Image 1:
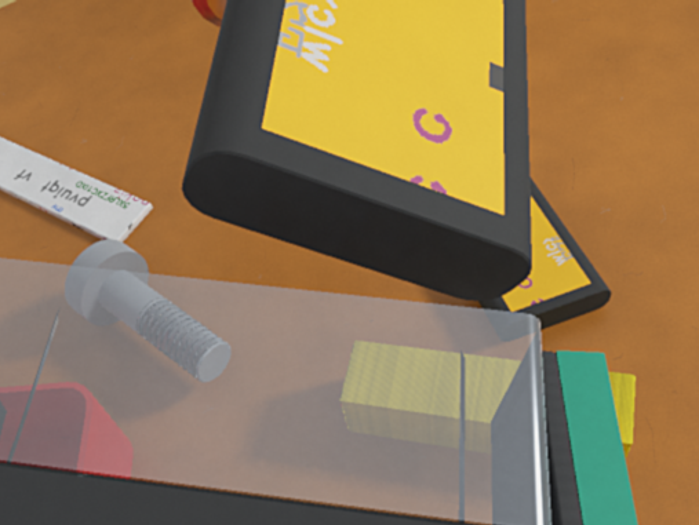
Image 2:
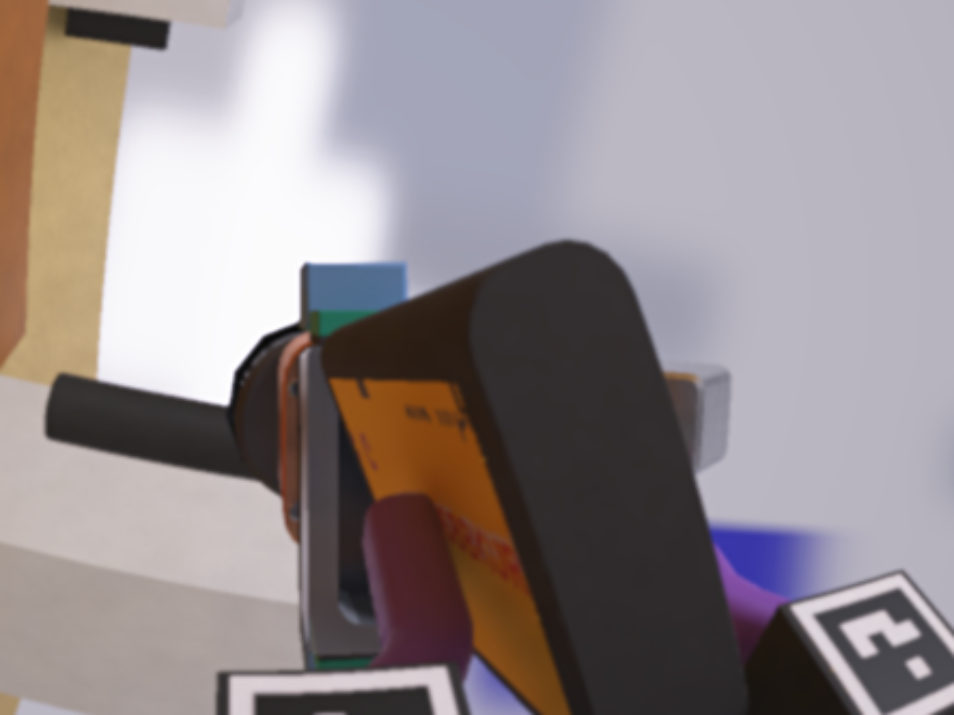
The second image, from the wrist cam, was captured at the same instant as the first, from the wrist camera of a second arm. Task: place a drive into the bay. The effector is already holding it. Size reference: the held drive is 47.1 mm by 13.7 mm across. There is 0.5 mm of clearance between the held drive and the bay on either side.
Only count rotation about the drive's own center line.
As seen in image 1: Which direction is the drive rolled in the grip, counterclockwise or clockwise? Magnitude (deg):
21 deg clockwise
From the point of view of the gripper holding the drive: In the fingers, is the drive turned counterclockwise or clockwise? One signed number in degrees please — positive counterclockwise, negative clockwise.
21
